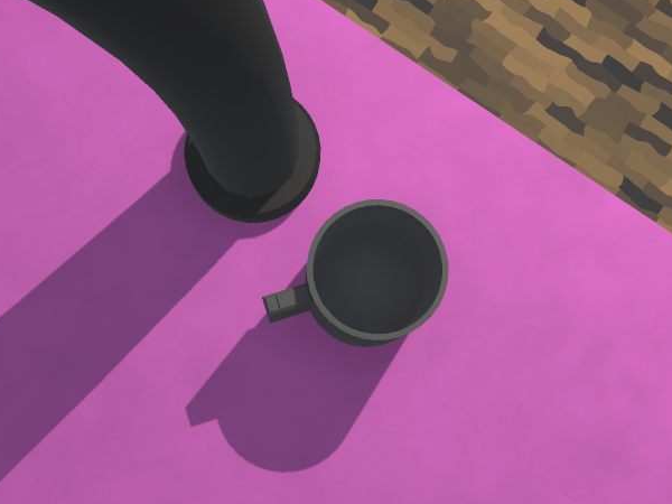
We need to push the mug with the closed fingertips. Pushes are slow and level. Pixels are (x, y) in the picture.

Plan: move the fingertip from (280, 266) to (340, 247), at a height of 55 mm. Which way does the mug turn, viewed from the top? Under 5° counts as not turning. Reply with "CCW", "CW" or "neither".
CW
